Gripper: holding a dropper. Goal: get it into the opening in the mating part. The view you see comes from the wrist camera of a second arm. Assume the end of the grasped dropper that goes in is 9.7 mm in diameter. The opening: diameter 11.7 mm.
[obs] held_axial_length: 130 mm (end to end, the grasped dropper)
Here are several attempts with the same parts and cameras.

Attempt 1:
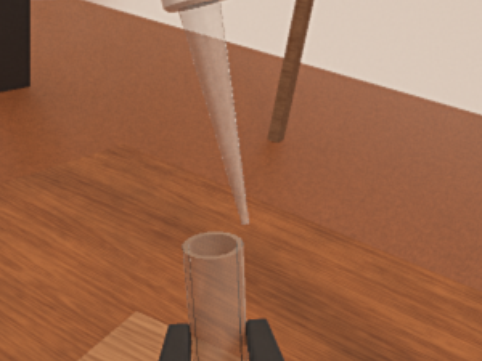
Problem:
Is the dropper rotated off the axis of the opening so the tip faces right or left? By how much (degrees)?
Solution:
9 degrees right
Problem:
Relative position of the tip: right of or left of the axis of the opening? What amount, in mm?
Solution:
8.1 mm right
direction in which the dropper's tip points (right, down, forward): [0.22, 0.93, 0.29]

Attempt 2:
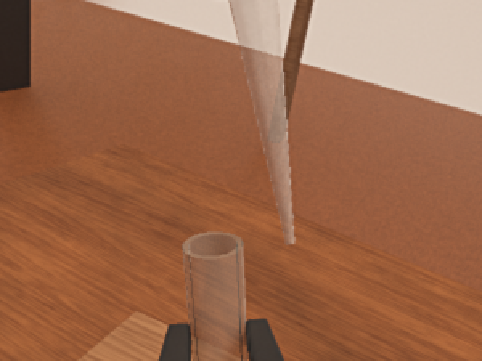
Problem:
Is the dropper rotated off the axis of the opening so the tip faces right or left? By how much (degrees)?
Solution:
7 degrees right
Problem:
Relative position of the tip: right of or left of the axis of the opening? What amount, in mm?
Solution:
17.5 mm right
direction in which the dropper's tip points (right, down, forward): [0.19, 0.94, 0.27]

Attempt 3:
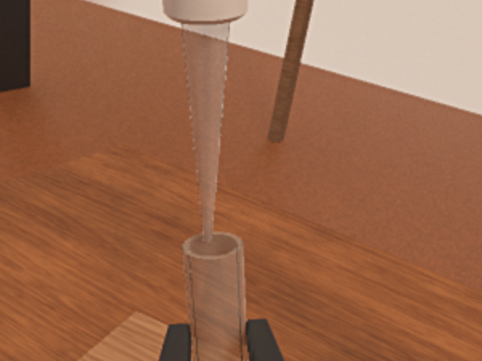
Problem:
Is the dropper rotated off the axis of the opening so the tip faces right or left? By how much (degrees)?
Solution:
3 degrees left
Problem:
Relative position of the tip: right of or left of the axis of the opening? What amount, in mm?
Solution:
1.1 mm left
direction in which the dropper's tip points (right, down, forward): [0.02, 0.82, 0.57]

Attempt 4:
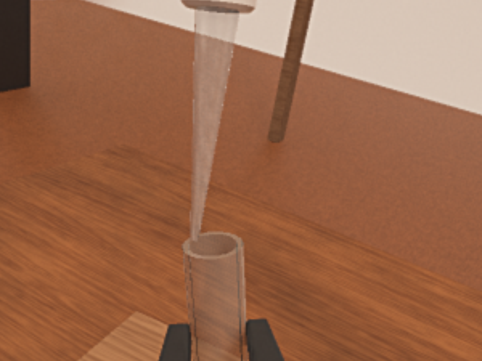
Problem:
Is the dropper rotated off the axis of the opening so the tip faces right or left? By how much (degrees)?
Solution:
10 degrees left
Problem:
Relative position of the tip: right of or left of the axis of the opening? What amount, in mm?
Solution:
4.3 mm left
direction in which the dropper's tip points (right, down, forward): [-0.10, 0.95, 0.29]

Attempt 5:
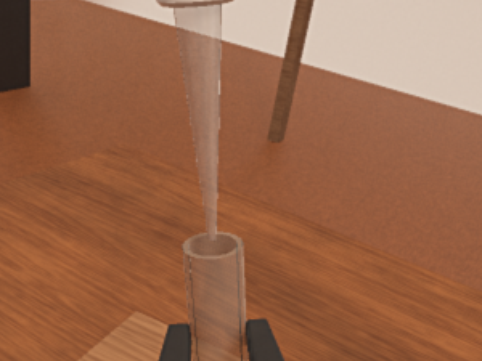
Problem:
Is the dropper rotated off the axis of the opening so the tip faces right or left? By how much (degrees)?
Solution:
0 degrees
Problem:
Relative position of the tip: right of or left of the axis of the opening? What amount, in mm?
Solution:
0.0 mm
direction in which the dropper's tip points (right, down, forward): [0.07, 0.89, 0.46]

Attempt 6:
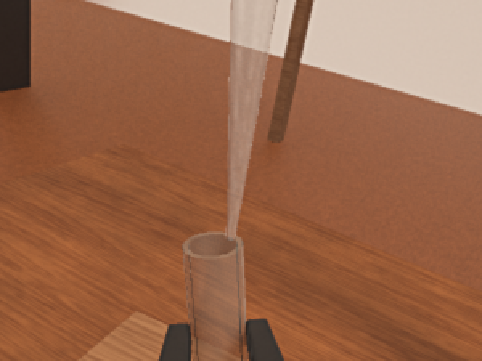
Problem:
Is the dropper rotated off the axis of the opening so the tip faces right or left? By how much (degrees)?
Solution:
9 degrees left
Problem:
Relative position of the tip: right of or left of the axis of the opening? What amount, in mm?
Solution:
4.1 mm right
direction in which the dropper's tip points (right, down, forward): [-0.08, 0.97, 0.23]

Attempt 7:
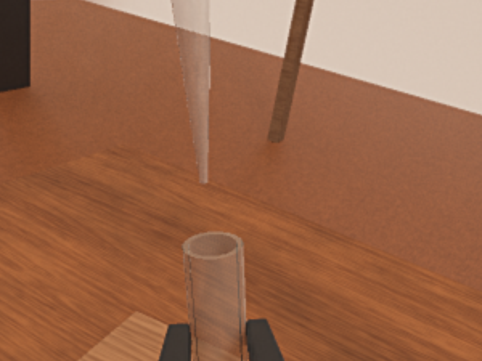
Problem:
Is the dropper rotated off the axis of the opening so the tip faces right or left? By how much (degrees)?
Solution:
0 degrees
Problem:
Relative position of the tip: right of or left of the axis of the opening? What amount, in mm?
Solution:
1.1 mm left
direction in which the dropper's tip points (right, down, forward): [0.08, 0.88, 0.47]

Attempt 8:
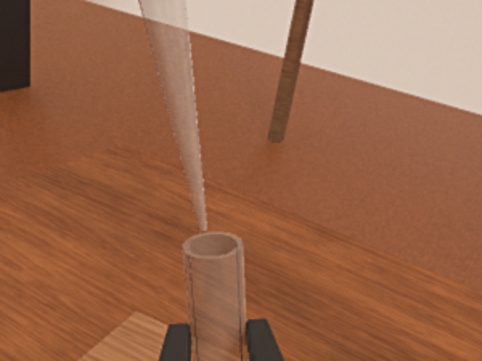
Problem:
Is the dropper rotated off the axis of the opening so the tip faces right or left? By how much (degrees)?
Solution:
6 degrees right
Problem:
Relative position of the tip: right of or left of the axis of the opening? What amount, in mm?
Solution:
1.9 mm left
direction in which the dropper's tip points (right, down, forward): [0.17, 0.91, 0.37]
